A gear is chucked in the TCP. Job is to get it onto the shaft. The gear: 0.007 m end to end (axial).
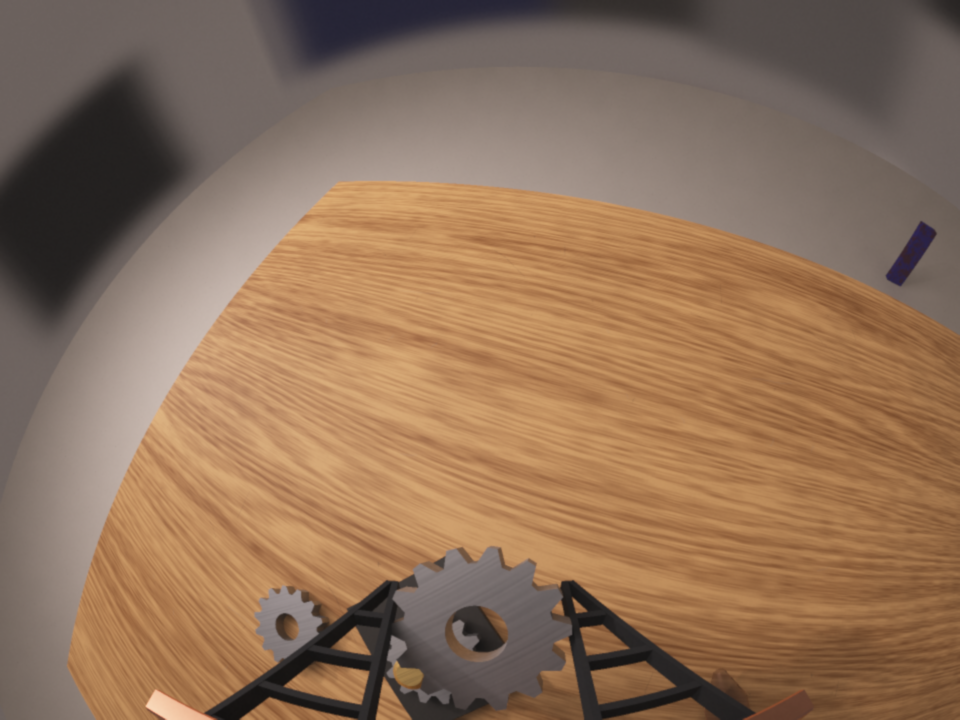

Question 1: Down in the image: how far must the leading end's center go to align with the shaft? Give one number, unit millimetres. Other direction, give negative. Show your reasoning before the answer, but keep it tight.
Leading end at [481, 626], shaft at [409, 674]
Gap along the axis ≈ 32.3 mm
Pushed straight on, it lands at [495, 613]
Its miss has a component of 66.3 px up in the image
Scale that way ≈ 2.72 px/mm
Offset = 66.3 / 2.72 = 24.4 mm
Answer: +24.4
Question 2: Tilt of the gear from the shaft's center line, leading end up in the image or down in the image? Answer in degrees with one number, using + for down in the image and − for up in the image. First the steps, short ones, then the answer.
Leading end at [481, 626]
10 mm back along its center line: [473, 638]
If it were straight, that would be at [474, 632]
The difference has a component of 5.4 px down in the image
At about 4.12 px/mm, that's 5.4 / 4.12 = 1.3 mm
Its back end leans asin(1.3 / 10) = 7° that way, so its leading end points up in the image
Answer: -7
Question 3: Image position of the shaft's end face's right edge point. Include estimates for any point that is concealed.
[422, 675]
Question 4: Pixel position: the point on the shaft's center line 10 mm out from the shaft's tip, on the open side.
[399, 681]
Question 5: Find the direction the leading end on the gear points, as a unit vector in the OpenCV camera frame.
[0.17, 0.41, 0.89]
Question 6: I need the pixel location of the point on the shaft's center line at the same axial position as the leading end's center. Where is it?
[370, 699]
